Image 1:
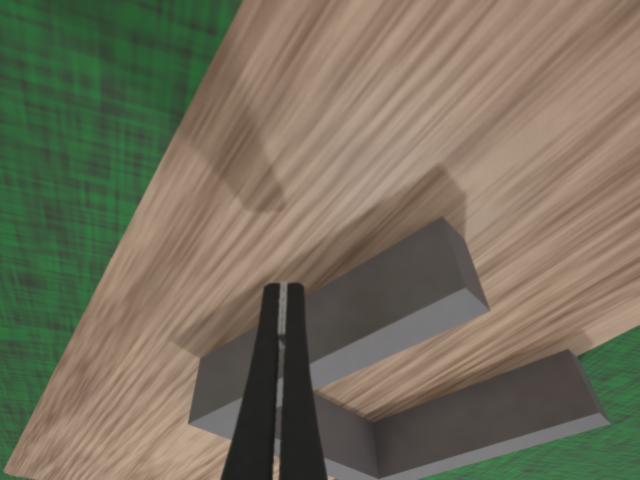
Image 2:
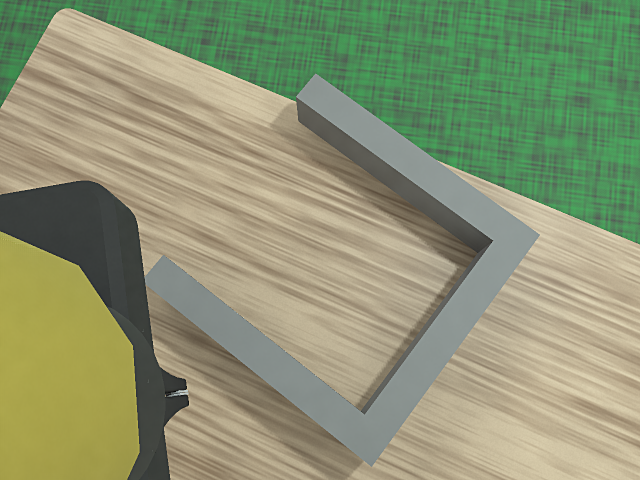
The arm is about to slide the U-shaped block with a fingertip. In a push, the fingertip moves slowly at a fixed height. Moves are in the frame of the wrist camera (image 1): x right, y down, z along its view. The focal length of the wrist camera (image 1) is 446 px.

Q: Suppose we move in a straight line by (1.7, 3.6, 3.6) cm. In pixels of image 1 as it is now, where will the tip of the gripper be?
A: (334, 369)

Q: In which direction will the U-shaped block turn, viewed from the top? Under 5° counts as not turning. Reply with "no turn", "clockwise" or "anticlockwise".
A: no turn
